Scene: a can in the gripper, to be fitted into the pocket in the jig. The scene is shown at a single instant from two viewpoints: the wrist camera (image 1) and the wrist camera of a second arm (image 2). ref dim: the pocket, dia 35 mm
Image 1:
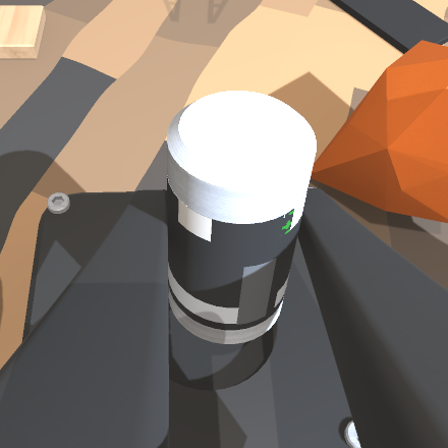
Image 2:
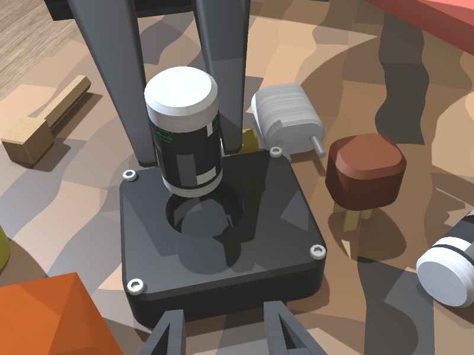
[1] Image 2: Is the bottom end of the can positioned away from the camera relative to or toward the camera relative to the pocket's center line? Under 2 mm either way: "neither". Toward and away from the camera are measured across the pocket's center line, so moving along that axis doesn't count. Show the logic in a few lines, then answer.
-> Image 2: leading end at (193, 176), pocket at (204, 207)
Image 1: leading end at (224, 298), pocket at (206, 318)
Let g be the gap along the axis, d the offset away from image 2's camera, and s the offset to the right in image 2
s ≈ -3.4 mm
In image 2 it looks 13.5 mm out along the axis: 0.69 g + 0.72 d + 0.01 s = 13.5
In image 1 it looks 4.8 mm out along the axis: 0.41 g - 0.91 d - 0.07 s = 4.8
Solving: g = 16.9 mm, d = 2.6 mm
=> away
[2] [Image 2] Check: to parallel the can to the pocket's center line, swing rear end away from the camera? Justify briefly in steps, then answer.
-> Leading end at (193, 176)
30 mm back along its center line: (186, 125)
If it were straight, that would be at (185, 118)
The difference has a component of 6.8 px toward the camera
At about 1.58 px/mm, that's 6.8 / 1.58 = 4.3 mm
Its rear end leans asin(4.3 / 30) = 8° that way, so its leading end points away from the camera
=> yes
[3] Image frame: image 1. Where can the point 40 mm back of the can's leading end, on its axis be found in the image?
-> (238, 167)
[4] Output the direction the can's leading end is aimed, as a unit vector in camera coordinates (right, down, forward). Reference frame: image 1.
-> [0.00, 0.72, 0.69]
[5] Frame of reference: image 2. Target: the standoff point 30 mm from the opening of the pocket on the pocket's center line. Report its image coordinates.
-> (198, 155)
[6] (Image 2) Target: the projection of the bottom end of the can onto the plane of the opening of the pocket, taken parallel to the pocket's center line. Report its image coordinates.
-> (196, 203)
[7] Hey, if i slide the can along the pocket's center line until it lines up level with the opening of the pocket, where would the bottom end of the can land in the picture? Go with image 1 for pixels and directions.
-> (220, 329)
